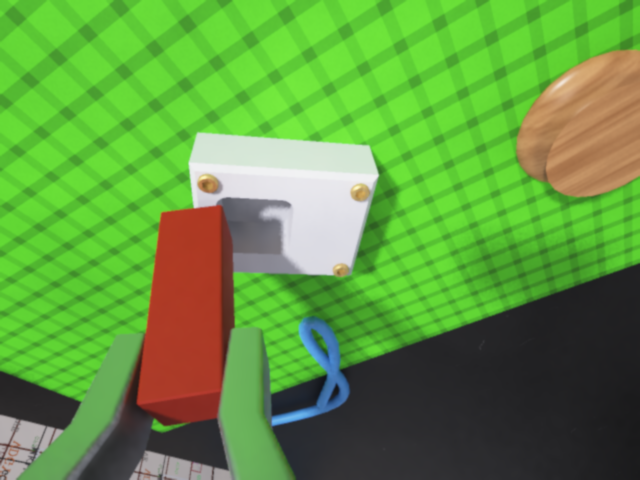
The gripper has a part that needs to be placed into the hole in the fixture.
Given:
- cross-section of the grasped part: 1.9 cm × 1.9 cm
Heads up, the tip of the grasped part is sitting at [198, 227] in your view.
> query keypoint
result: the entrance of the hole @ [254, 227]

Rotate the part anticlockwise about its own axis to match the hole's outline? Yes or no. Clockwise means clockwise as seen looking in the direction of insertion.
No
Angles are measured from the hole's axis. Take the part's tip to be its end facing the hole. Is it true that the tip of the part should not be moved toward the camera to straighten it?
Yes
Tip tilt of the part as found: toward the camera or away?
As found, the tip is tilted 5° toward the camera.
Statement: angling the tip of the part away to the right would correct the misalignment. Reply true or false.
true
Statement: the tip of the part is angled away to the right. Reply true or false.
false
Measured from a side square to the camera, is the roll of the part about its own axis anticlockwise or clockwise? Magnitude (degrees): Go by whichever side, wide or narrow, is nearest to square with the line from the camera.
Anticlockwise, 15 deg
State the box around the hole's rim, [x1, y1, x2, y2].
[214, 196, 294, 254]
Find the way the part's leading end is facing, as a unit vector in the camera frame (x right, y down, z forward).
[-0.16, -0.77, 0.62]
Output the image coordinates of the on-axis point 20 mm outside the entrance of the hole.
[252, 270]
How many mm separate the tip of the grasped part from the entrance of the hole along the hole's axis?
3.4 mm
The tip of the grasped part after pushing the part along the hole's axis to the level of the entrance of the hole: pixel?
[200, 220]
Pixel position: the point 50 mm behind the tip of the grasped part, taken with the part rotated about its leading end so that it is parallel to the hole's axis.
[170, 366]
